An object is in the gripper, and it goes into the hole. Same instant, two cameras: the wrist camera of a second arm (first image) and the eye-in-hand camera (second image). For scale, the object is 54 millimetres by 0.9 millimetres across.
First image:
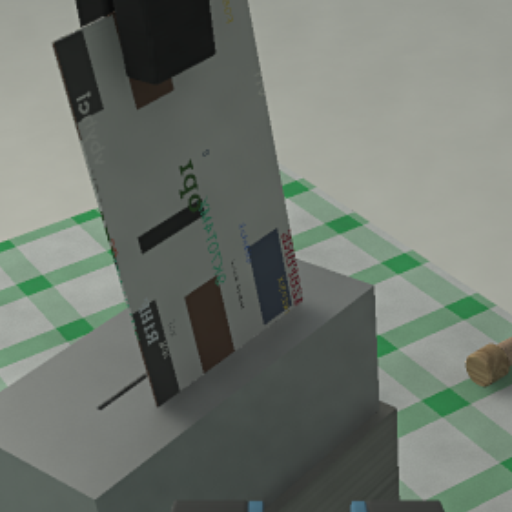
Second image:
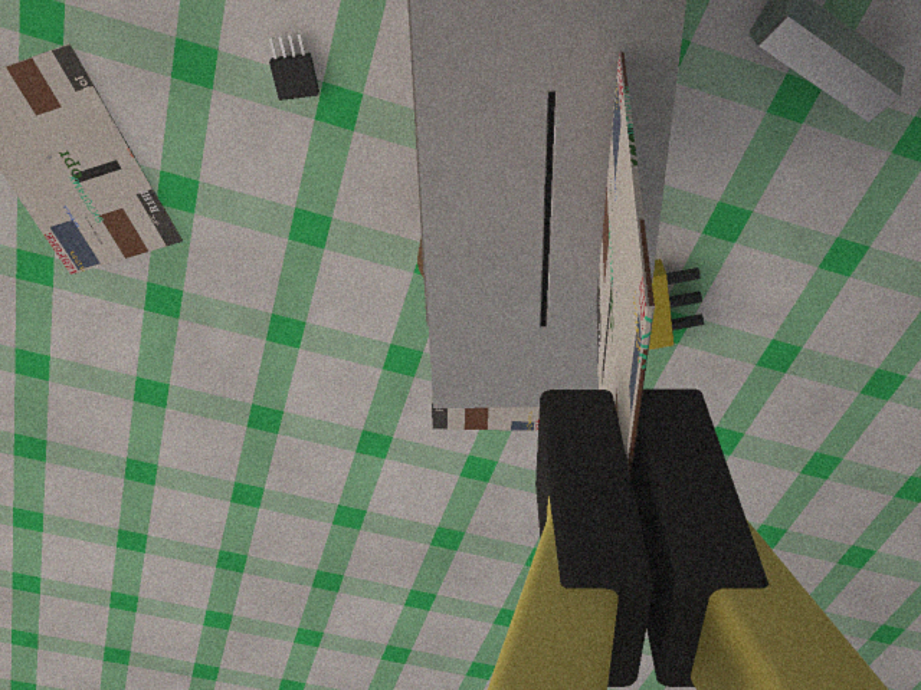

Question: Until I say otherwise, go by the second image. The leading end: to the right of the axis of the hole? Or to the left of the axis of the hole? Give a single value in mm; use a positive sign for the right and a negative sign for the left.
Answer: +13.7
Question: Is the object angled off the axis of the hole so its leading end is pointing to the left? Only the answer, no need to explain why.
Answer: No
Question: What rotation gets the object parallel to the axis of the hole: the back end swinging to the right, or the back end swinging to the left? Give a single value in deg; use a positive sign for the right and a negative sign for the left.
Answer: +6
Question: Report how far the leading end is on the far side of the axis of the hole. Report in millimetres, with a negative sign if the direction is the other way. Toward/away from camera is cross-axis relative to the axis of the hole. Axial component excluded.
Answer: -4.5
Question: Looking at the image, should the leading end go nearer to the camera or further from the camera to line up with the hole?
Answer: Further
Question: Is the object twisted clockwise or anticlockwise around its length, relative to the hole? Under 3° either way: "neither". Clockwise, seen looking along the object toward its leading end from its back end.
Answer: neither
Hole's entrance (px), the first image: (176, 353)
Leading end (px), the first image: (233, 351)
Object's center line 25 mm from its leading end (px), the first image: (212, 261)
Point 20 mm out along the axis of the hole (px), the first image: (164, 284)
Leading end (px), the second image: (609, 185)
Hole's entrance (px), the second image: (547, 219)
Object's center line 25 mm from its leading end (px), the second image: (612, 246)
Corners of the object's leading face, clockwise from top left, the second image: (618, 59), (623, 59), (601, 291), (596, 291)
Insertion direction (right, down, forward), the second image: [0.01, -0.58, 0.81]
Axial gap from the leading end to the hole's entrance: 0.4 mm
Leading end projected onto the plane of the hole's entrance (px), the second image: (608, 184)
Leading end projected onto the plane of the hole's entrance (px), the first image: (233, 352)
